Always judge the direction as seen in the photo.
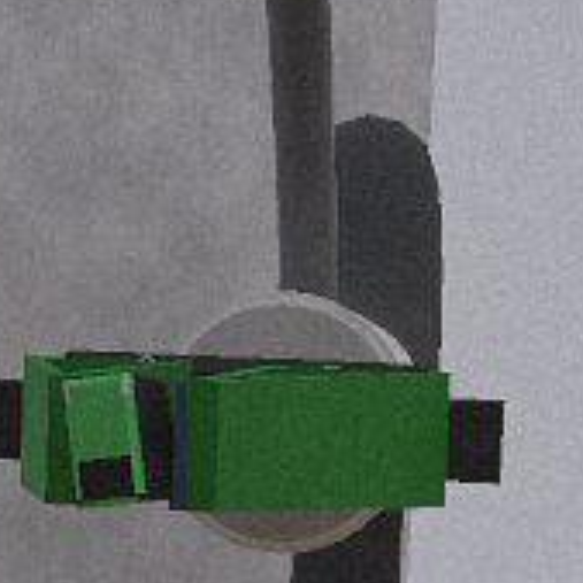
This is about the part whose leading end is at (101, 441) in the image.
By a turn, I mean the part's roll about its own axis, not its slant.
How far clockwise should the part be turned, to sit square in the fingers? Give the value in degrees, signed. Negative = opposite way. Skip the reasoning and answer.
+10

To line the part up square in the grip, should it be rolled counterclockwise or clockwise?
clockwise
